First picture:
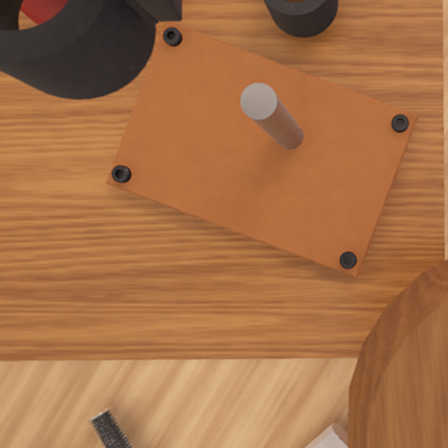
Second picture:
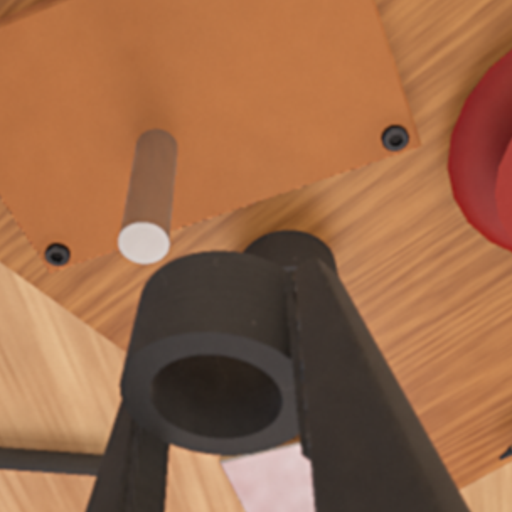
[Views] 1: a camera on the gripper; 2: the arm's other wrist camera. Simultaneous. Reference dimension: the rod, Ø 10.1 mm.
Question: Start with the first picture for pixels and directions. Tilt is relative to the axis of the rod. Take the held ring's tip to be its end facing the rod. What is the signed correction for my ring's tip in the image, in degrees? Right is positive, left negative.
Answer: 8°

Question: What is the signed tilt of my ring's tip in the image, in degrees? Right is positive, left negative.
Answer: -8°

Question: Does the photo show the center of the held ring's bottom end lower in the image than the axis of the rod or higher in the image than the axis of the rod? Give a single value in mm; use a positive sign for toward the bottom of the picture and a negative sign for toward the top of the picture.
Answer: -1

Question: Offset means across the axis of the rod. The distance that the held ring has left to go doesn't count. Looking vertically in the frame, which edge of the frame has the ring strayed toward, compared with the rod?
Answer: The top edge
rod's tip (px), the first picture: x=258, y=101
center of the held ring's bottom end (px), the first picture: x=76, y=24
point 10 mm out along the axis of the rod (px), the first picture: x=246, y=87
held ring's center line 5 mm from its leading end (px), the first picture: x=57, y=8
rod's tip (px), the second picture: x=143, y=243
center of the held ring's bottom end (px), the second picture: x=226, y=313
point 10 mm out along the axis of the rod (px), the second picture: x=139, y=275
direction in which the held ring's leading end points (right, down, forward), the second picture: [0.08, -0.61, 0.79]
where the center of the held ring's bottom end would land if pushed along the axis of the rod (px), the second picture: x=226, y=185
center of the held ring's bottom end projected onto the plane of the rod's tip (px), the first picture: x=180, y=96

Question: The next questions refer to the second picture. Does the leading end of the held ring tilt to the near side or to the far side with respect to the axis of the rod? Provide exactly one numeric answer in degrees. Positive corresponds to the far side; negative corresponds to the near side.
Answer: -6

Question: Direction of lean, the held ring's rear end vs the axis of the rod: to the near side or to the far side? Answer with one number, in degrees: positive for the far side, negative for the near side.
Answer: 6
